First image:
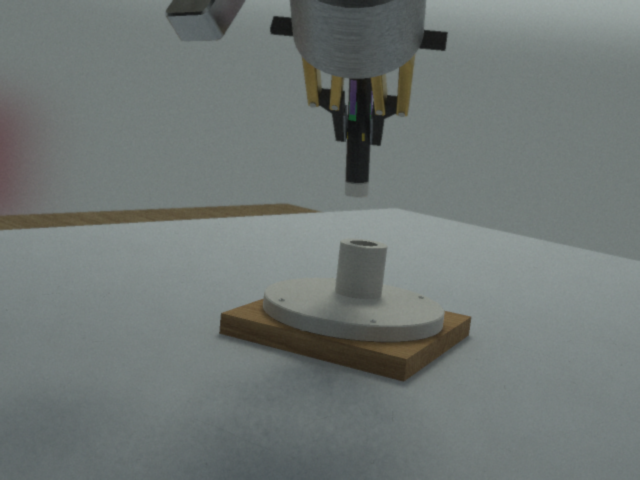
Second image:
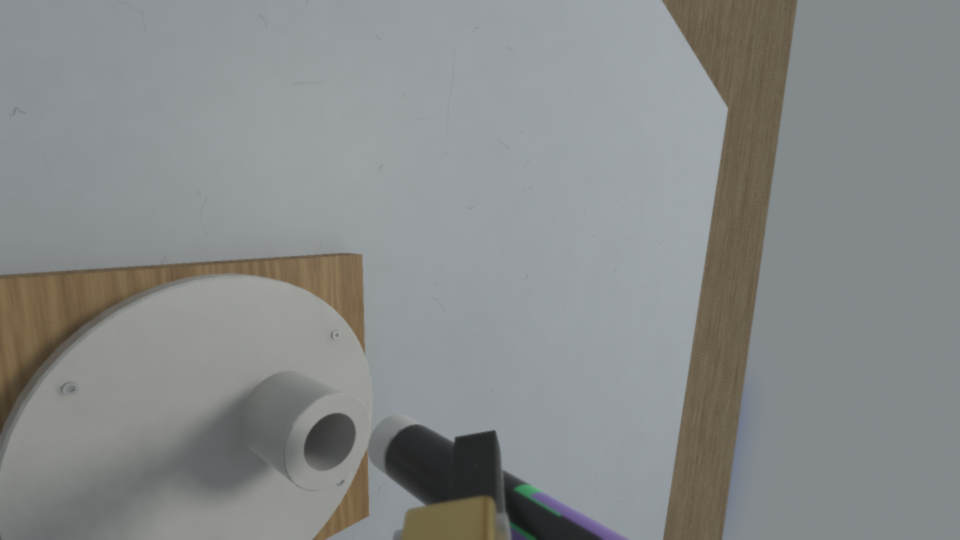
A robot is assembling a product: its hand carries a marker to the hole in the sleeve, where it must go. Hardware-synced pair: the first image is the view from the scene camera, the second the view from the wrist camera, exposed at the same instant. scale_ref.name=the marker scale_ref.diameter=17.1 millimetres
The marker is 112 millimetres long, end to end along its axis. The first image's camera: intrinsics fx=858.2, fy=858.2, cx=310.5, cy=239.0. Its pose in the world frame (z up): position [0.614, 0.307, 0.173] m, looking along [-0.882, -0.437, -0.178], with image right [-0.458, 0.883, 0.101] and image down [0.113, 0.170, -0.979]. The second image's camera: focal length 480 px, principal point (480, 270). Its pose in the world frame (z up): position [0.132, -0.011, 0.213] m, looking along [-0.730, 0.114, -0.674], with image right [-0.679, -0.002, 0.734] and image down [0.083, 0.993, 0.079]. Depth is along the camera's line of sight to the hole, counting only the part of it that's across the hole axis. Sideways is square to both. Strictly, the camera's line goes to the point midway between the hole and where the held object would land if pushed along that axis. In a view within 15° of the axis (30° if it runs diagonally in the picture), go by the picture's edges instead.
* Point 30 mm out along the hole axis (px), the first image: (368, 202)
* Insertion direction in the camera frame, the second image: [-0.73, -0.08, 0.67]
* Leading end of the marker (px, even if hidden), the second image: (391, 440)
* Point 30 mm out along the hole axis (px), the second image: (380, 472)
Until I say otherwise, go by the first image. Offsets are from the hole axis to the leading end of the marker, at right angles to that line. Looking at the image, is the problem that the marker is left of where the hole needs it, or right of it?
It's left of it.
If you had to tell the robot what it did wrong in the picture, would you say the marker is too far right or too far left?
I'd say it's too far left.
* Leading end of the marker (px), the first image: (356, 195)
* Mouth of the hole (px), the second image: (330, 441)
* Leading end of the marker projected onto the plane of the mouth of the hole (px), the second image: (334, 411)
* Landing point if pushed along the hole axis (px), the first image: (351, 240)
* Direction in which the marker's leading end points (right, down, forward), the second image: [-0.65, -0.07, 0.76]
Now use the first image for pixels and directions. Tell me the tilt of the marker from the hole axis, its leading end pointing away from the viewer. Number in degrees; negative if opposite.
6
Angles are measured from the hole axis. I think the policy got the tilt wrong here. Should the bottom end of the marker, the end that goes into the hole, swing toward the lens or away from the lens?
toward
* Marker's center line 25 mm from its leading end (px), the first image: (357, 161)
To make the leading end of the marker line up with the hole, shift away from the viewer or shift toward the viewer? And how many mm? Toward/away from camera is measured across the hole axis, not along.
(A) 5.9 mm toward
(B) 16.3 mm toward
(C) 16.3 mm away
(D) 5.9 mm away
A
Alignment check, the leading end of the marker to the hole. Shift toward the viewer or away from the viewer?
Toward
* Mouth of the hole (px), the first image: (363, 243)
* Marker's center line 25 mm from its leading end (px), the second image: (438, 471)
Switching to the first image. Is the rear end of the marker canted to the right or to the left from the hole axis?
Left
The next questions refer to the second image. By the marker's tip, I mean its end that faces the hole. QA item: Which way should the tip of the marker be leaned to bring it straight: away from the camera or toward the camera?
The tip should be leaned 6° toward the camera.
